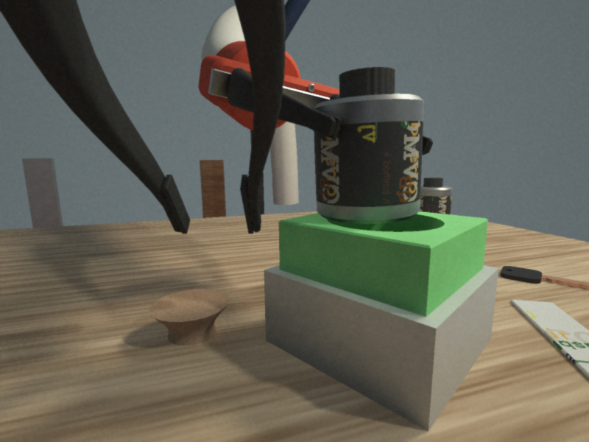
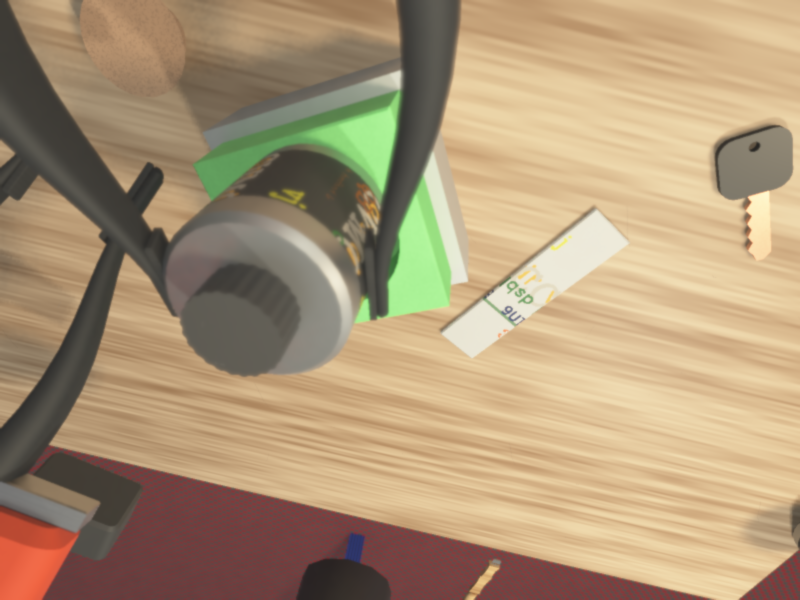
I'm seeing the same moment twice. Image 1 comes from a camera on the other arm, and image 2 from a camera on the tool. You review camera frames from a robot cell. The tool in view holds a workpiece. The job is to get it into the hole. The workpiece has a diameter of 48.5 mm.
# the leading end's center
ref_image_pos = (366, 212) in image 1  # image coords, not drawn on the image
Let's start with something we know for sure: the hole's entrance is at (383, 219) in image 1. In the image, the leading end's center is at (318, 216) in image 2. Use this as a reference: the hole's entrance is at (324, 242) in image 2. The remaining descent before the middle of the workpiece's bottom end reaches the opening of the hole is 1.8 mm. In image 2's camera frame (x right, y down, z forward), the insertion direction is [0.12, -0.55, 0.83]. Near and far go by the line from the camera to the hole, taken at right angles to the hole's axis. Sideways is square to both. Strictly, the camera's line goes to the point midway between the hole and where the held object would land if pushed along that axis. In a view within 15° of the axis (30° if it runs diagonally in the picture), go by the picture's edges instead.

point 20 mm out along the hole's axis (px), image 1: (384, 176)
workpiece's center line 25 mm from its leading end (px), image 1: (366, 160)
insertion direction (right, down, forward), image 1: [0.01, 0.98, 0.18]
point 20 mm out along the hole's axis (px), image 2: (308, 272)
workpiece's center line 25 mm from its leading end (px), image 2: (291, 253)
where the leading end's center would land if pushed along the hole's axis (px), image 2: (319, 213)
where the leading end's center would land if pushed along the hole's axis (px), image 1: (366, 216)
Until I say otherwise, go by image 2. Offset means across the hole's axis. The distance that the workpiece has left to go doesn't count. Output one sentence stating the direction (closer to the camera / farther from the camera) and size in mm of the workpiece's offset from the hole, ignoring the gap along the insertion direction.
The workpiece is 8.7 mm closer to the camera.
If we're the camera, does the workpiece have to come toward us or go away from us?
away from us
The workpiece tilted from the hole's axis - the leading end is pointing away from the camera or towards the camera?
towards
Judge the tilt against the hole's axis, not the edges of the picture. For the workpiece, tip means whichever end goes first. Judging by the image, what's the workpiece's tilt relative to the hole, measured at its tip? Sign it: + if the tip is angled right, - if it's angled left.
2°
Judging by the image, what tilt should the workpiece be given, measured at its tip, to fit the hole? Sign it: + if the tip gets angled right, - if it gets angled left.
-2°
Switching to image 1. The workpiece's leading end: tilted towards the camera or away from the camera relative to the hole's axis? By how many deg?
3 degrees away
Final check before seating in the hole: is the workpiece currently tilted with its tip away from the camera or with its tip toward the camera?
It is tilted with its tip 3° away from the camera.
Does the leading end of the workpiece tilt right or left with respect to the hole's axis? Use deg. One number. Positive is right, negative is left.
2
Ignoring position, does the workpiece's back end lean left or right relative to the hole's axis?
left
